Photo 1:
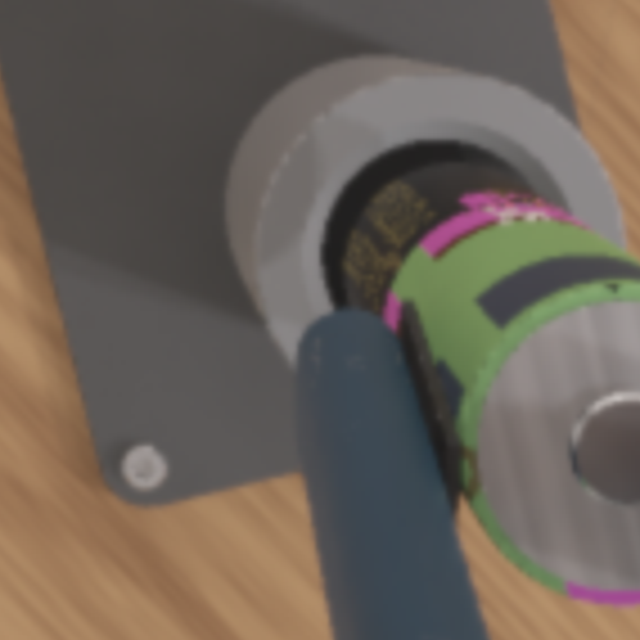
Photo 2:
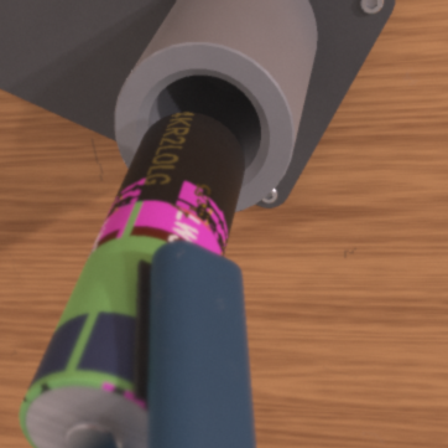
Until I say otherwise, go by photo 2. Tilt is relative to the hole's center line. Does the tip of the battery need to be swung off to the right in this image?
Yes.
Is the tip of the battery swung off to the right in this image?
No.
